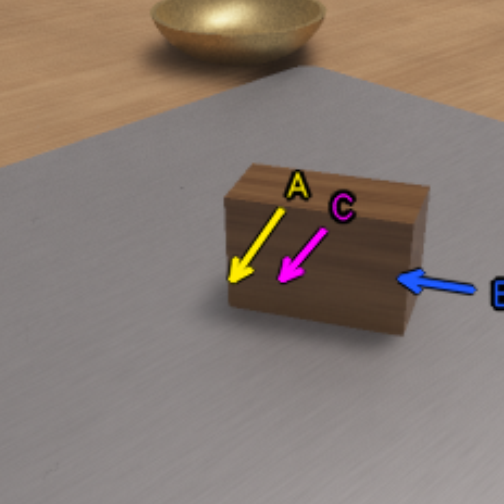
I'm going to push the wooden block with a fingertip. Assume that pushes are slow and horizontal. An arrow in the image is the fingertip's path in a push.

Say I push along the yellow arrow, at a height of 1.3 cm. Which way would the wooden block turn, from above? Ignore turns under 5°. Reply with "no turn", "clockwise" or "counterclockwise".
counterclockwise
